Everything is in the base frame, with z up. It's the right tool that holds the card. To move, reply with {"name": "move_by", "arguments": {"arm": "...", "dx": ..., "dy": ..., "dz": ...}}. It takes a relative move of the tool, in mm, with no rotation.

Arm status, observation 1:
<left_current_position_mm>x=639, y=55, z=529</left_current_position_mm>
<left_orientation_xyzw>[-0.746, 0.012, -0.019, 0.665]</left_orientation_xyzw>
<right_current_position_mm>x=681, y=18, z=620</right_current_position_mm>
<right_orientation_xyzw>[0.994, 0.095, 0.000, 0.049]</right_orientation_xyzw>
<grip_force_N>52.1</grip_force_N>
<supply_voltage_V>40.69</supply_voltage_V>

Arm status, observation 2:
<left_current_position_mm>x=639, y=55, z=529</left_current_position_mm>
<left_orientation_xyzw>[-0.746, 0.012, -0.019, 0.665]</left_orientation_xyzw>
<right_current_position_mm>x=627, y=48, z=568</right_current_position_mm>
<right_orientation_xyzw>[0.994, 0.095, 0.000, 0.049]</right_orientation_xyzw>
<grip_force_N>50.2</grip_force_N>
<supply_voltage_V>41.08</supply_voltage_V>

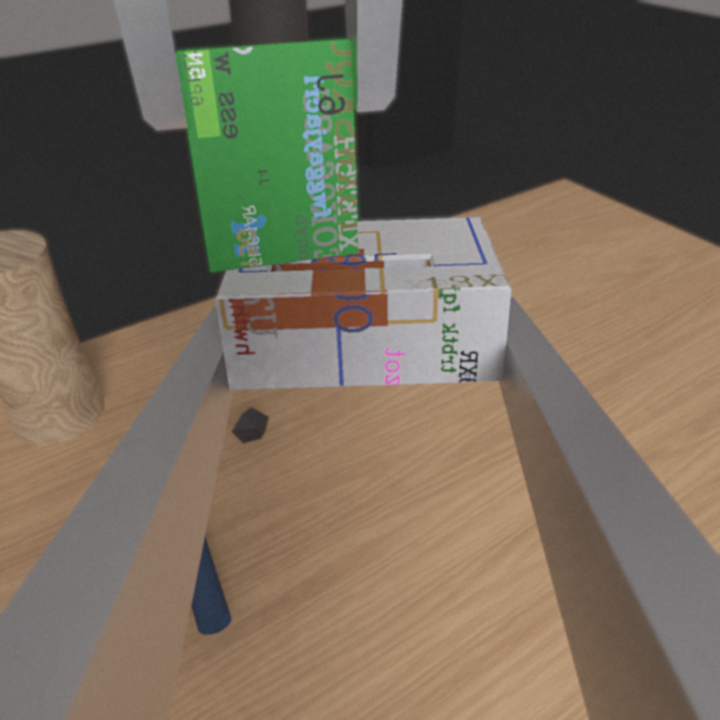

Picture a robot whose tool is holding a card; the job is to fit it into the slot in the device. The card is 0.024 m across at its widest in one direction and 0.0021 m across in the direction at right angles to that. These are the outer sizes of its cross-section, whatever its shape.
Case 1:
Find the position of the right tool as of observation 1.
x=681, y=18, z=620
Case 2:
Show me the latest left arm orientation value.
[-0.746, 0.012, -0.019, 0.665]
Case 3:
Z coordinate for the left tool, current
529
